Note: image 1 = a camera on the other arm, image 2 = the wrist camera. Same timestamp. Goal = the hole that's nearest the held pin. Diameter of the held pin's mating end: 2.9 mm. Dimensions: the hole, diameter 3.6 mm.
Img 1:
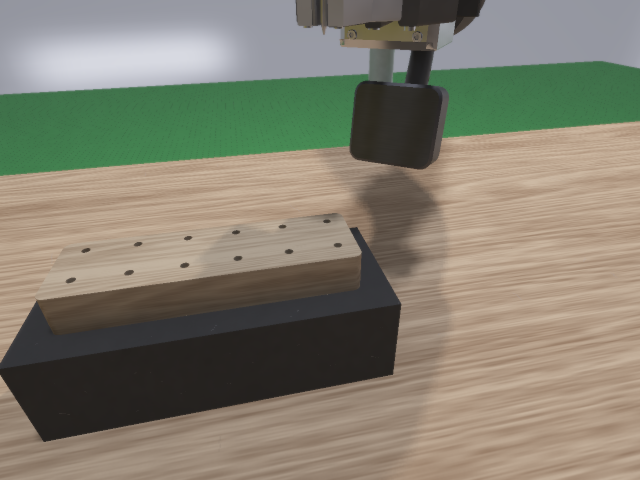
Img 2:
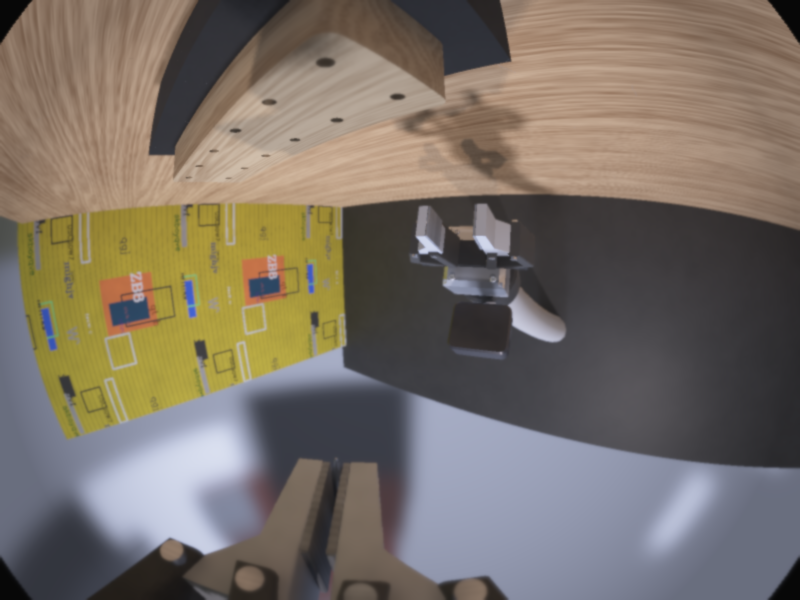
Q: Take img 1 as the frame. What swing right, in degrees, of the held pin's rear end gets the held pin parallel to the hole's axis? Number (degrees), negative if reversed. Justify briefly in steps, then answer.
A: Tip at (324, 35)
10 mm back along its center line: (323, 3)
If it were straight, that would be at (323, 3)
The difference has a component of 0.1 px right
At about 2.85 px/mm, that's 0.1 / 2.85 = 0.0 mm
Its rear end leans asin(0.0 / 10) = 0° that way
Answer: 0
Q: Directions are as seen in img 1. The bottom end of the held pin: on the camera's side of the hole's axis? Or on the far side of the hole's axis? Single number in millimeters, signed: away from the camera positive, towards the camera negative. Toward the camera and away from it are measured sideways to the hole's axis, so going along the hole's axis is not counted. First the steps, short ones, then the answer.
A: Img 1: tip at (324, 35), hole at (326, 221)
Img 2: tip at (336, 458), hole at (325, 62)
Let g be the gap along the axis, d the offset away from img 1's camera, and s the offset to the right in img 1
s ≈ -0.4 mm
In img 1 it looks 67.7 mm out along the axis: 0.87 g + 0.5 d = 67.7
In img 2 it looks 64.7 mm out along the axis: 0.83 g - 0.42 d - 0.36 s = 64.7
Solving: g = 77.8 mm, d = 0.0 mm
Answer: 0.0
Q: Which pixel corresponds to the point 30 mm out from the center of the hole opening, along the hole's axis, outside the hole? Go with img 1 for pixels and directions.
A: (326, 160)
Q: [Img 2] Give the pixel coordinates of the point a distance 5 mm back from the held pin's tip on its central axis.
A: (337, 475)
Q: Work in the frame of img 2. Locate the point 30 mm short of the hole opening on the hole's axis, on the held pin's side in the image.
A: (319, 220)
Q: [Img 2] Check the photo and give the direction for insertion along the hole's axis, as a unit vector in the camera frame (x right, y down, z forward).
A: [0.00, -0.98, -0.21]
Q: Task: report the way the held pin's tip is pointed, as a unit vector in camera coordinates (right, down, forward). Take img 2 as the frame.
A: [0.02, -0.99, -0.15]
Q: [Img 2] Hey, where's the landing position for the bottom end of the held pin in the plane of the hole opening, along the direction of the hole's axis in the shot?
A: (322, 63)
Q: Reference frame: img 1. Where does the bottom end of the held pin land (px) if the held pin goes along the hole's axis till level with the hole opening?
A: (325, 221)
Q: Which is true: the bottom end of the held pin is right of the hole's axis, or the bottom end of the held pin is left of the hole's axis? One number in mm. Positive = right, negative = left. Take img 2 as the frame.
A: -0.5
